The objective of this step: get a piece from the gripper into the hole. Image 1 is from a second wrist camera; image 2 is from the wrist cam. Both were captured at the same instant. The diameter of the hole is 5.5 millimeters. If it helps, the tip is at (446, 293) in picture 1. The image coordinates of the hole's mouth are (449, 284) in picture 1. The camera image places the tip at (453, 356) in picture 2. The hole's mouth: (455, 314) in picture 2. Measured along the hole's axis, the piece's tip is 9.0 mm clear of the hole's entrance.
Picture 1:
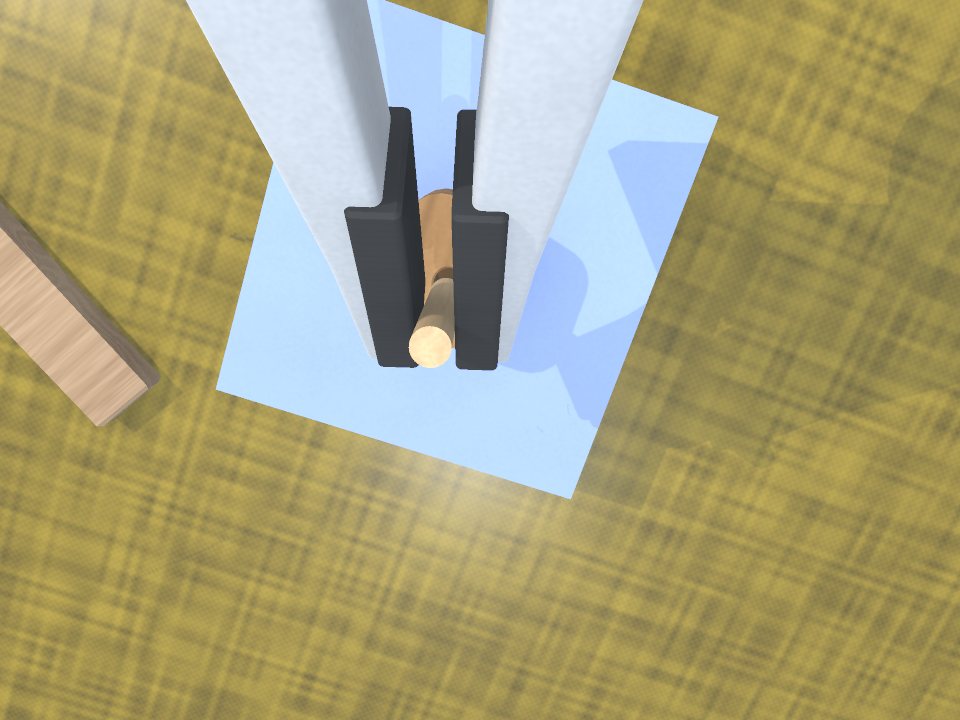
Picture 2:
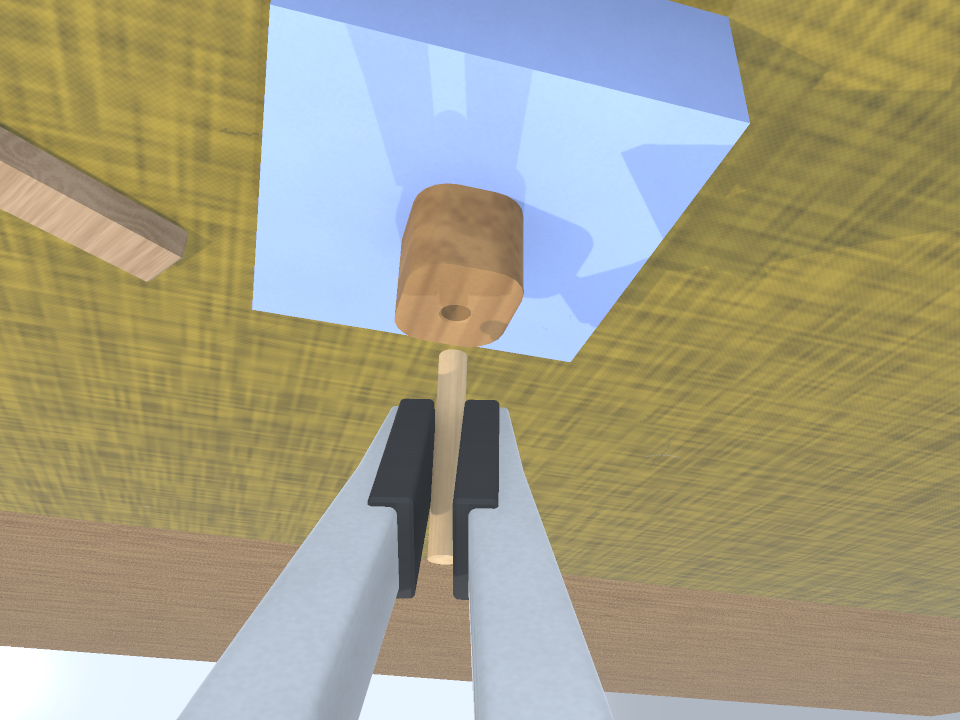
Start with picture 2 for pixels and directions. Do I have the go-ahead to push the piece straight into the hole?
Yes. It's lined up and straight, so push it straight in.

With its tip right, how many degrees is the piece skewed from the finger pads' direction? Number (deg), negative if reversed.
0

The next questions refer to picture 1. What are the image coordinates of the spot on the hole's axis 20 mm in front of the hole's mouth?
(443, 306)

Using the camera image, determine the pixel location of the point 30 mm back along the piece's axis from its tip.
(433, 334)

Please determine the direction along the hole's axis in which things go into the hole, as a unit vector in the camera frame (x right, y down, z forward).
[0.01, -0.25, 0.97]

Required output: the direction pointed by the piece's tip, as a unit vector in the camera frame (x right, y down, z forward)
[0.01, -0.25, 0.97]

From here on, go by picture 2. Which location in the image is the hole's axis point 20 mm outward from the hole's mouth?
(451, 411)

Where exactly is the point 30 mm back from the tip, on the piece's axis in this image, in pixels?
(445, 518)

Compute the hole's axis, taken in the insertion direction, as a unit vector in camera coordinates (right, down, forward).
[0.02, -0.86, 0.51]

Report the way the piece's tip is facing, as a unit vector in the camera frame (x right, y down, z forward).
[0.02, -0.86, 0.51]

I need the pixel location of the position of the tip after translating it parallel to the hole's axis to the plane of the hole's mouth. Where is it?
(455, 314)

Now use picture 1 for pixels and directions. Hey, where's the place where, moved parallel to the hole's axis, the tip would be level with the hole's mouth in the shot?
(448, 284)
